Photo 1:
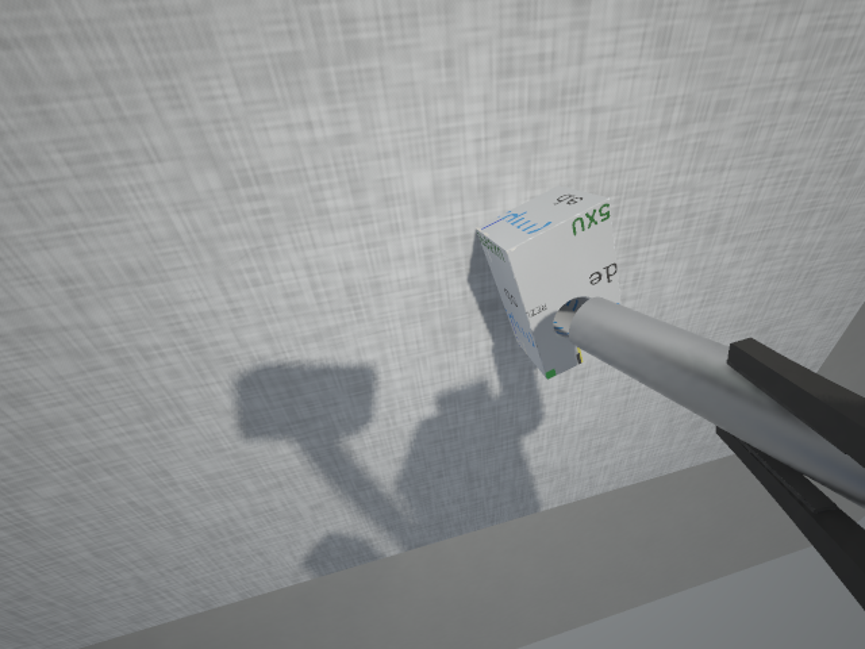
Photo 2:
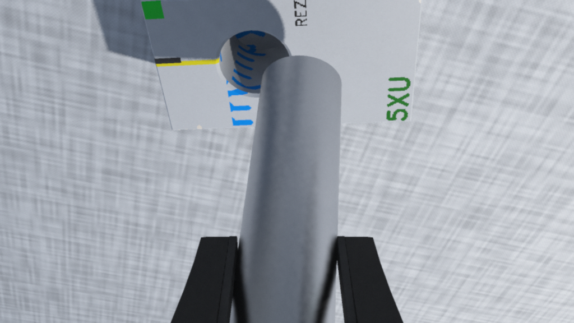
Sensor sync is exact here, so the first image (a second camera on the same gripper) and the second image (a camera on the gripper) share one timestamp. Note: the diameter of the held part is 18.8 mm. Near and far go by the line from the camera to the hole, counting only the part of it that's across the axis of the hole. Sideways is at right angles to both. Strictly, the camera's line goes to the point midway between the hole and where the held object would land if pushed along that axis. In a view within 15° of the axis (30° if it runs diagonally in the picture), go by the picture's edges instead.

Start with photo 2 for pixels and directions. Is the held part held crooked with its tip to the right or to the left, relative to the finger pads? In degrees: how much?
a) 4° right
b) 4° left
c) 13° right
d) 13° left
a
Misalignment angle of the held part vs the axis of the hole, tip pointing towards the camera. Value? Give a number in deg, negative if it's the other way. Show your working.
If it were straight, the held part would be seen about 32° from end-on
It's seen about 47° from end-on
Its tail end leans 47 - 32 = 15° further from the camera, so its tip points nearer to the camera
=> 15
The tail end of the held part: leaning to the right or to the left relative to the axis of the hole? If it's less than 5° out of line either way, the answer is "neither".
neither
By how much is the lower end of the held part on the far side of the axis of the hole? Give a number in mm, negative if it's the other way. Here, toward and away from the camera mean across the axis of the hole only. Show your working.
Photo 2: tip at [301, 84], hole at [254, 64]
Photo 1: tip at [588, 322], hole at [575, 318]
Let g be the gap along the axis, d the offset away from photo 2's camera, and s the offset to the right in photo 2
s ≈ 12.1 mm
In photo 2 it looks 2.8 mm out along the axis: 0.5 g + 0.86 d - 0.07 s = 2.8
In photo 1 it looks 3.9 mm out along the axis: 0.72 g + 0.41 d - 0.56 s = 3.9
Solving: g = 18.6 mm, d = -6.5 mm
=> -6.5
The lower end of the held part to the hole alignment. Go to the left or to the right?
left
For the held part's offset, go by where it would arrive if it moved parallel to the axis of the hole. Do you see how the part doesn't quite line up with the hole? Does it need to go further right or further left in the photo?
It needs to go further left.
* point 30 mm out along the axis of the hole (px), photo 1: [627, 361]
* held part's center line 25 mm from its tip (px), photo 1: [661, 356]
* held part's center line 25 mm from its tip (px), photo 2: [294, 173]
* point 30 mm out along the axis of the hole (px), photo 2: [244, 131]
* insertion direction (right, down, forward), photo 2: [0.03, -0.64, 0.77]
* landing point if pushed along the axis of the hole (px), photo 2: [302, 46]
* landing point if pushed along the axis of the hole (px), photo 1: [559, 299]
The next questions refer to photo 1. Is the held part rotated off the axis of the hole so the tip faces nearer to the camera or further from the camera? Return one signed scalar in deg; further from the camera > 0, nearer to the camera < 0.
-11
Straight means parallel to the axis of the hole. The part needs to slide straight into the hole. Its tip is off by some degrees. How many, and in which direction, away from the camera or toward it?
11 degrees, toward the camera.
